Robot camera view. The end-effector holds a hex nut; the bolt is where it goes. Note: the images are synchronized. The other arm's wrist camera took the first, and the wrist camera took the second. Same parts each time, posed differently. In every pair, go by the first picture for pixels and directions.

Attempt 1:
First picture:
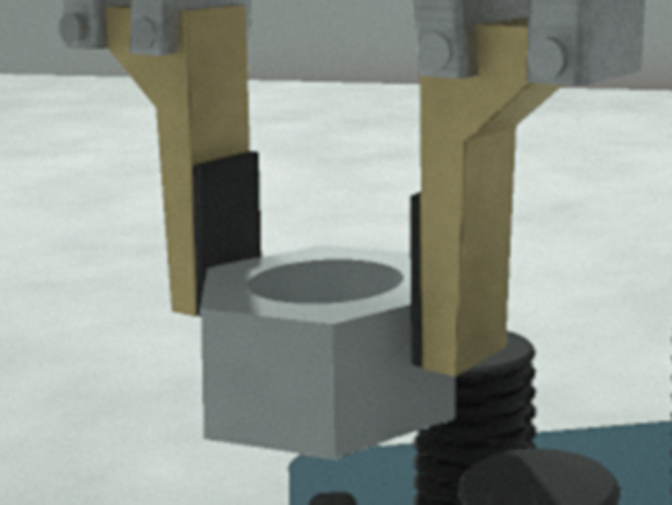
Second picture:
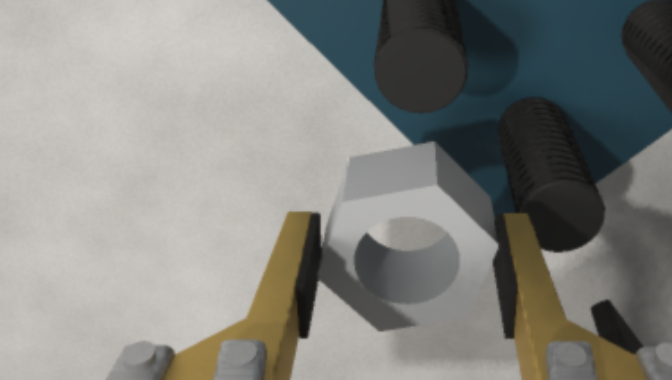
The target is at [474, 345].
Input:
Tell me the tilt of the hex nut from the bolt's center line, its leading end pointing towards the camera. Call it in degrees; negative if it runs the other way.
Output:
0
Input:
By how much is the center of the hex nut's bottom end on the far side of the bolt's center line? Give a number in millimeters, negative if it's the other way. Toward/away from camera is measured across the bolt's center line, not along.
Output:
-24.7
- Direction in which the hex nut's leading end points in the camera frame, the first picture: [0.00, 1.00, 0.07]

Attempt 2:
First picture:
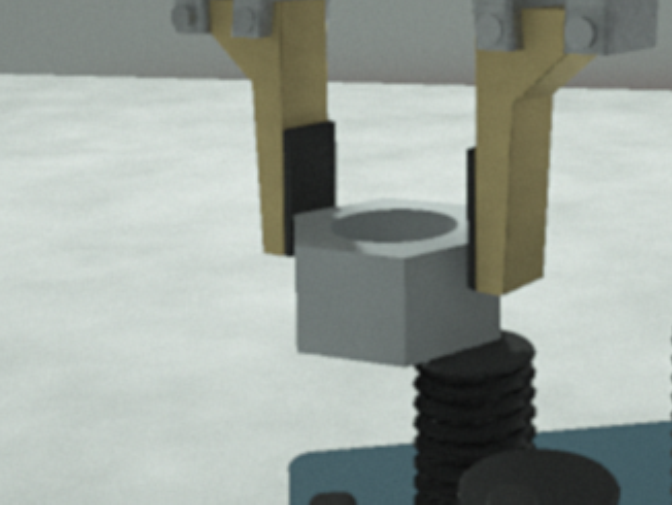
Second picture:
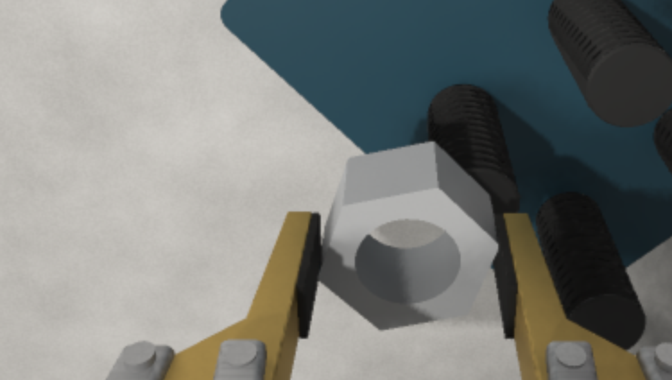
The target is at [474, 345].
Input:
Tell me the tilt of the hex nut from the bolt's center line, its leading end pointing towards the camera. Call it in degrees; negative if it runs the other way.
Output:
-1
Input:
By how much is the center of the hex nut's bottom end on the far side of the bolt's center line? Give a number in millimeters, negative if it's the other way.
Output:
8.9
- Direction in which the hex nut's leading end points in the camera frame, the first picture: [0.00, 1.00, 0.09]

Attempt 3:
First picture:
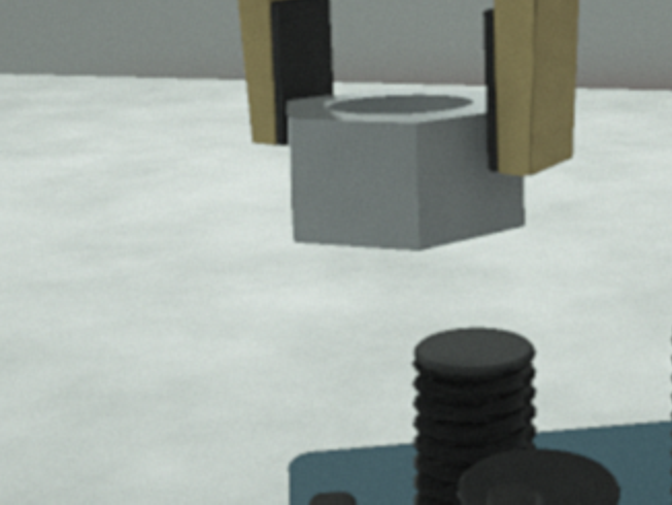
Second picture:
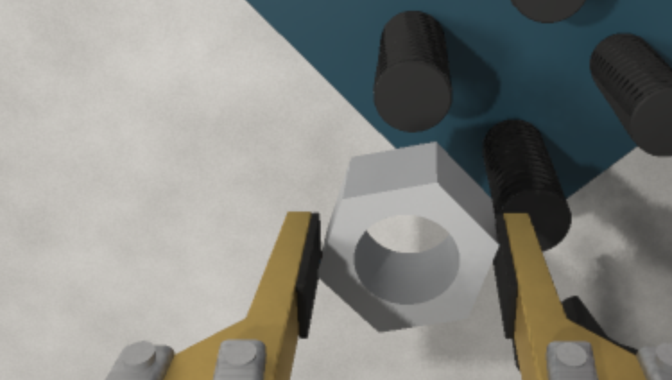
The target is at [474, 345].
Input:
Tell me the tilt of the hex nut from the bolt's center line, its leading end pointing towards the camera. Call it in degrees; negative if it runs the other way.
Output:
1
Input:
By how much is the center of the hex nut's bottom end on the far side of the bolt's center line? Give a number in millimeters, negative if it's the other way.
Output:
-13.6
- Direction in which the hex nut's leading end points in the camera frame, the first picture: [0.02, 1.00, 0.06]

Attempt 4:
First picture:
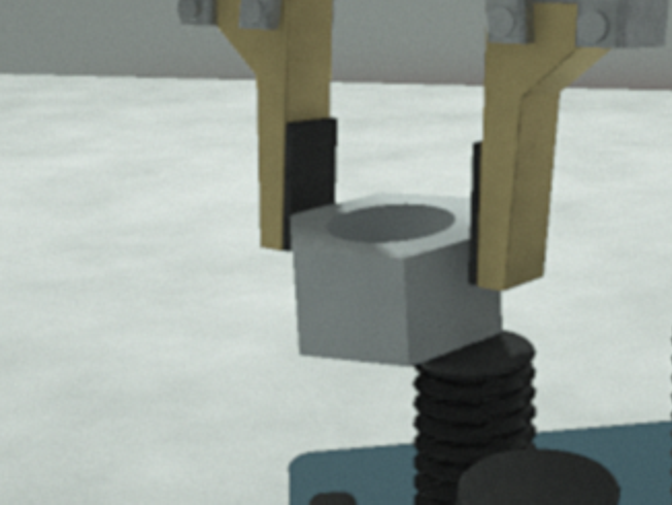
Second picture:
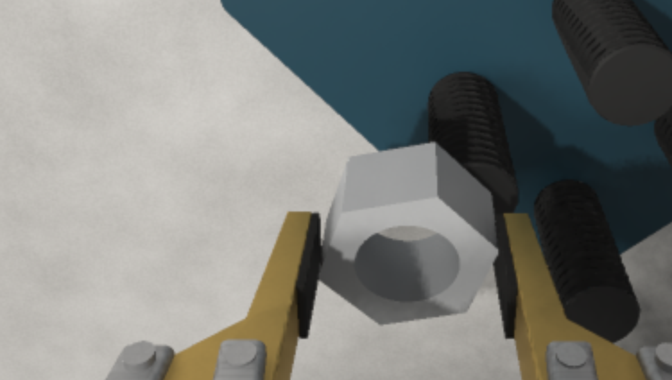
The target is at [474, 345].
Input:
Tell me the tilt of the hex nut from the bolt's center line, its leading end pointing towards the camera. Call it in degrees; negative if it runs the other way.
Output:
-3
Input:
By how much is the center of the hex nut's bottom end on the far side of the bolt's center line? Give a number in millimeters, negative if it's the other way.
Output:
8.3
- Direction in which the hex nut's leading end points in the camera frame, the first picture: [0.04, 0.99, 0.13]
